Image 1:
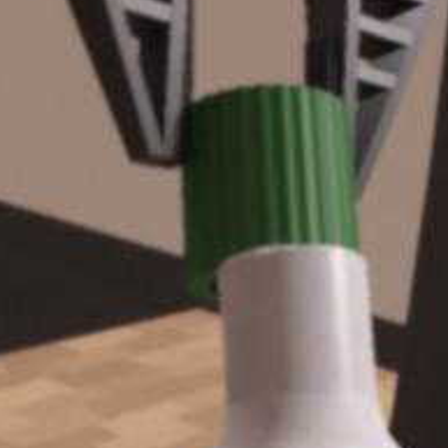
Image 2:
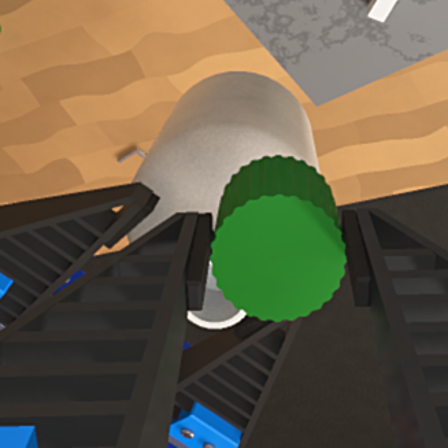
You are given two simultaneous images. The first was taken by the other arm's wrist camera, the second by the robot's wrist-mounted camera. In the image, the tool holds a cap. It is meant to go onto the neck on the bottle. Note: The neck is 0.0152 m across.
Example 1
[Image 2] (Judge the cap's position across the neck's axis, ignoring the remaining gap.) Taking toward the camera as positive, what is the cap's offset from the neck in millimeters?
19.6 mm
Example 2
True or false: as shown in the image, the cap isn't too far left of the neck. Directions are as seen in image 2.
True
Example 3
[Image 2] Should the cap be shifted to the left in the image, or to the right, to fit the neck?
It should be shifted to the left.
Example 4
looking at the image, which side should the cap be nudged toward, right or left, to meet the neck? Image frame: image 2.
left
